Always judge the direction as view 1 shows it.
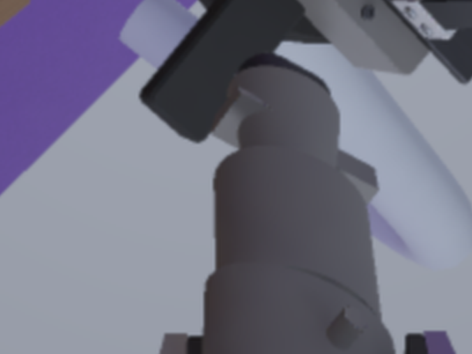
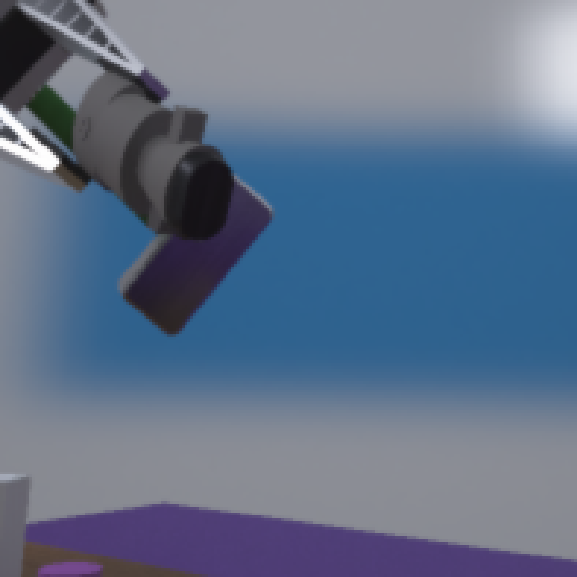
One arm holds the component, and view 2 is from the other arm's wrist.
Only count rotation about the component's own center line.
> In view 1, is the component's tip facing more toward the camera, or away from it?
Away
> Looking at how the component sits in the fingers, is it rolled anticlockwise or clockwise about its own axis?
Clockwise
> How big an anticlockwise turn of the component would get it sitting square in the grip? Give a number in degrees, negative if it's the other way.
32
